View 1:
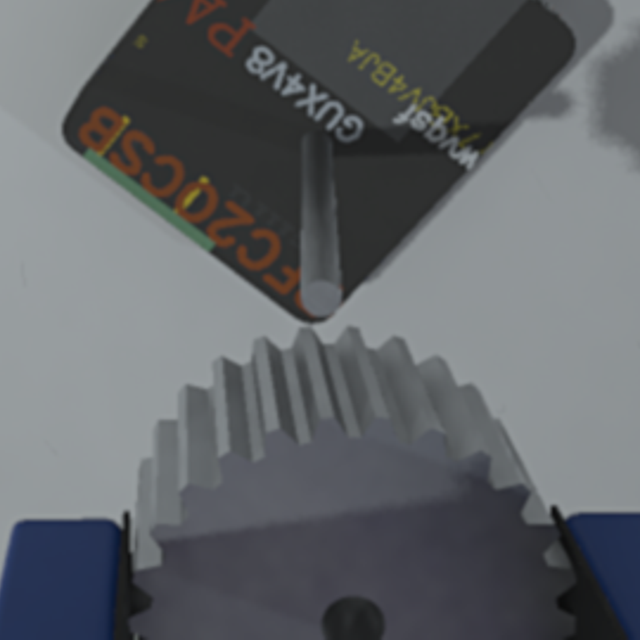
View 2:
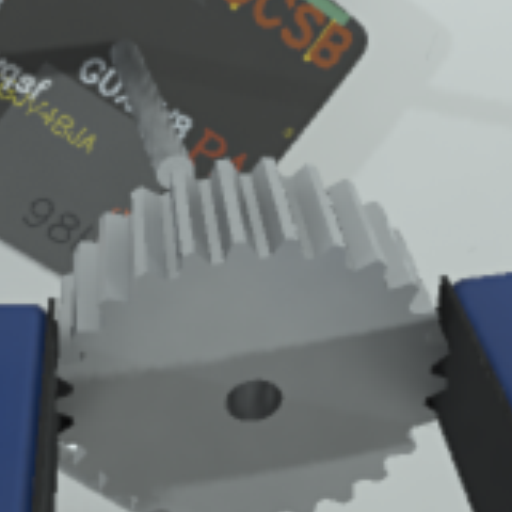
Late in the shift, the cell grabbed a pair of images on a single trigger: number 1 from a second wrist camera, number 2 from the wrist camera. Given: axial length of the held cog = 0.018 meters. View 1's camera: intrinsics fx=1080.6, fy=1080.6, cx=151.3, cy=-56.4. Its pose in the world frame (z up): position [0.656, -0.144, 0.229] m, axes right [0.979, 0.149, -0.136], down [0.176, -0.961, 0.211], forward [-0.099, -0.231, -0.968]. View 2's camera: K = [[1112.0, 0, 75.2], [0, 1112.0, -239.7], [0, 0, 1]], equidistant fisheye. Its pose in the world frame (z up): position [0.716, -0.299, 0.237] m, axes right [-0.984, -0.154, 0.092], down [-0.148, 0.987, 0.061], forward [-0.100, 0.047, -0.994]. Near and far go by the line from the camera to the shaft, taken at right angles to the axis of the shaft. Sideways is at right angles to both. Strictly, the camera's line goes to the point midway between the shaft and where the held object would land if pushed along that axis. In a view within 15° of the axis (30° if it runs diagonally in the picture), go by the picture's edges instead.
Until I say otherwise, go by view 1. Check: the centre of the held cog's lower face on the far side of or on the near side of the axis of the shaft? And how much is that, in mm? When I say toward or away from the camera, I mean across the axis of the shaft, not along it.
0.7 mm to the far side
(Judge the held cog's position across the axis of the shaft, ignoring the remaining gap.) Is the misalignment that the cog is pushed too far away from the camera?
Yes
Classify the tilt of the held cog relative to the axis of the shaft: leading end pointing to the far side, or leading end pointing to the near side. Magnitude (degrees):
4 degrees to the far side
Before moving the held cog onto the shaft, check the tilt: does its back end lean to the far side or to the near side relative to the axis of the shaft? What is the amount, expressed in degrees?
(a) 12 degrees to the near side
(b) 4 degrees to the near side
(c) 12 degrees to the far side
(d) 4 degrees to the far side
b
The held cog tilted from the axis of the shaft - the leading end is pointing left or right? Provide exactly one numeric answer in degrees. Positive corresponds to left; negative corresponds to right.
7
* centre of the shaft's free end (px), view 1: (321, 298)
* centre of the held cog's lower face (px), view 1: (327, 506)
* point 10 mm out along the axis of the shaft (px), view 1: (322, 335)
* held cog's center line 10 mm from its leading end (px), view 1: (341, 569)
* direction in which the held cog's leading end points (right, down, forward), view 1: [0.02, -0.14, 0.99]
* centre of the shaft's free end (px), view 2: (175, 172)
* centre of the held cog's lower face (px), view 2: (237, 309)
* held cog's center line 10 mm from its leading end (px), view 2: (246, 359)
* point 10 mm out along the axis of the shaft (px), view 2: (187, 199)
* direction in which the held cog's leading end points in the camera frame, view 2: [0.02, -0.14, 0.99]
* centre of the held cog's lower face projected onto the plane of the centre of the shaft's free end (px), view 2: (175, 169)
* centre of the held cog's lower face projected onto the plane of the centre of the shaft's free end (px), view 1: (321, 302)
